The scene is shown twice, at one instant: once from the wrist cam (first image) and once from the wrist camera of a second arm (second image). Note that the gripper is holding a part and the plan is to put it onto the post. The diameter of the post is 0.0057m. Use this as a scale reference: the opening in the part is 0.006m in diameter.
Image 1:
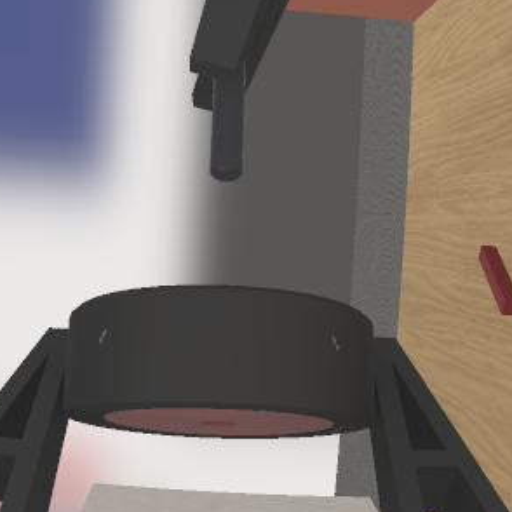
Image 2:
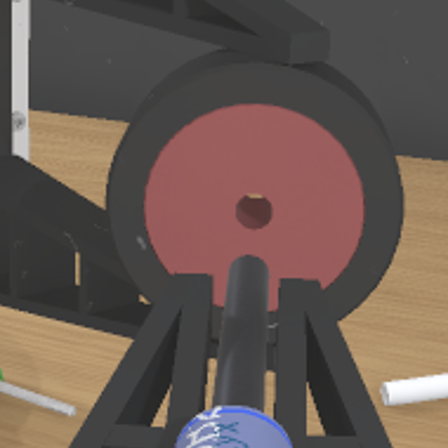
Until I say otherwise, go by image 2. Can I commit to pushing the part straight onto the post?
Yes. It's lined up and straight, so push it straight on.
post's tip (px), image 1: (226, 176)
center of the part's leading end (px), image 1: (221, 324)
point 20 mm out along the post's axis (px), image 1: (222, 290)
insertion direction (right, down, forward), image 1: [0.03, -0.93, 0.37]
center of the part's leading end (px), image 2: (254, 211)
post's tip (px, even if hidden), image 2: (249, 272)
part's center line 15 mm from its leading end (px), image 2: (256, 183)
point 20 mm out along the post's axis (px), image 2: (253, 223)
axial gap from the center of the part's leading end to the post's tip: 25.7 mm
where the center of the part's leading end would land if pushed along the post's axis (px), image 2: (249, 272)
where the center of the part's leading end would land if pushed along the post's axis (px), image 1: (226, 176)
